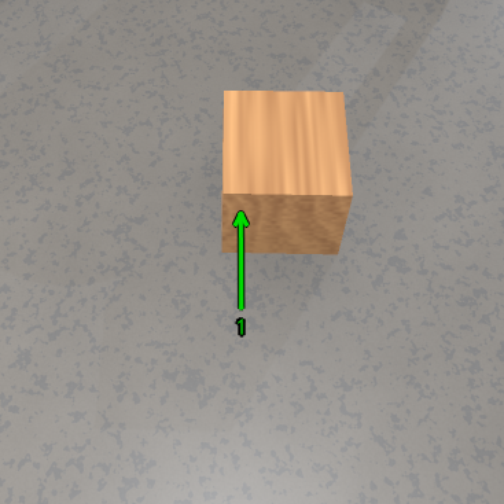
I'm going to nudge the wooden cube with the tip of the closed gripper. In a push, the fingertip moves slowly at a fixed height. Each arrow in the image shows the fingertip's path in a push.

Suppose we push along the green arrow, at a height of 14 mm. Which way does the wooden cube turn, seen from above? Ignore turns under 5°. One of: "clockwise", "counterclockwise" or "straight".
clockwise
